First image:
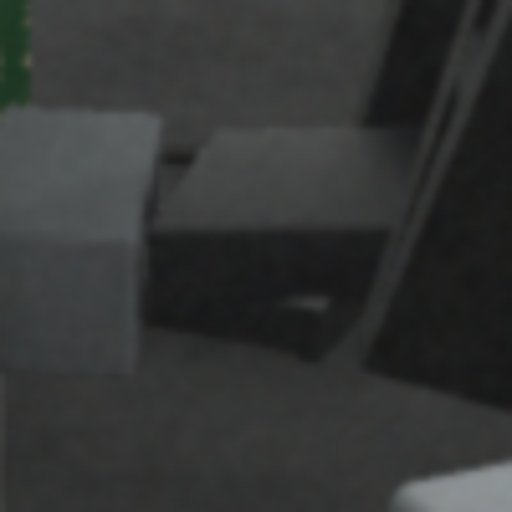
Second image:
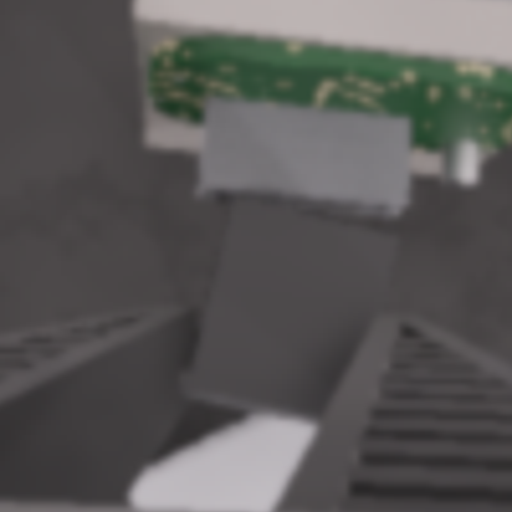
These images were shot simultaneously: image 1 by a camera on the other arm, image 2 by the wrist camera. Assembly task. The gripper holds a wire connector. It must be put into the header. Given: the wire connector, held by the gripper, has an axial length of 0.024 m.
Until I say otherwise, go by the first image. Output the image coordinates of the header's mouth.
(148, 239)

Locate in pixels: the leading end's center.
(184, 212)

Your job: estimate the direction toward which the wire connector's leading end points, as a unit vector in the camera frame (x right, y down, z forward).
[-0.99, 0.01, 0.16]

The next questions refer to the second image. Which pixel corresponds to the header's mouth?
(301, 202)

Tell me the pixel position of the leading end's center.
(315, 219)

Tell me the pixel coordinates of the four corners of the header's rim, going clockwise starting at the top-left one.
(215, 189), (388, 206), (381, 213), (214, 198)

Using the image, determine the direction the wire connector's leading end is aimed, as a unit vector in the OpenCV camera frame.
[0.19, -0.93, 0.30]

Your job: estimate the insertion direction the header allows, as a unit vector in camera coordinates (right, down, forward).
[0.06, -0.99, 0.15]

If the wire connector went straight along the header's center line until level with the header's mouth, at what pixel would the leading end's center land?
(316, 201)

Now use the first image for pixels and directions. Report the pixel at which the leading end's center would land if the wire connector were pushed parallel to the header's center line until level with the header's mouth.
(150, 210)

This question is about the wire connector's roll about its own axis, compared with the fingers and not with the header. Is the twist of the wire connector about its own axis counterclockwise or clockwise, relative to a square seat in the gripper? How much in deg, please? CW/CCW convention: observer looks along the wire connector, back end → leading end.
14 deg clockwise

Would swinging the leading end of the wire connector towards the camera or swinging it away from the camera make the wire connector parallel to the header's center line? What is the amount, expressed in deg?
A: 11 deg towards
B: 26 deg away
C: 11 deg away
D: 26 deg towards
A

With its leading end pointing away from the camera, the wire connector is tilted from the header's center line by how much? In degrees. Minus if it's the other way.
11

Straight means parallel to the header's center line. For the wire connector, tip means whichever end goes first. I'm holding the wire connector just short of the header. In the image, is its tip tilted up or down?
Down

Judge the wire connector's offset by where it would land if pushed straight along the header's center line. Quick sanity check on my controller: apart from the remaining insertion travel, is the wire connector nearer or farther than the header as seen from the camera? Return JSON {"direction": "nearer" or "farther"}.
{"direction": "farther"}

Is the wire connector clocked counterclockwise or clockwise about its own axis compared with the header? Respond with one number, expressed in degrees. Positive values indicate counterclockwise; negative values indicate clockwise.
-1

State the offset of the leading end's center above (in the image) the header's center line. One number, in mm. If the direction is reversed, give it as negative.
2

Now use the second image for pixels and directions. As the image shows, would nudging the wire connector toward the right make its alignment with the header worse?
Yes

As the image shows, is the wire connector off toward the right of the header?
Yes
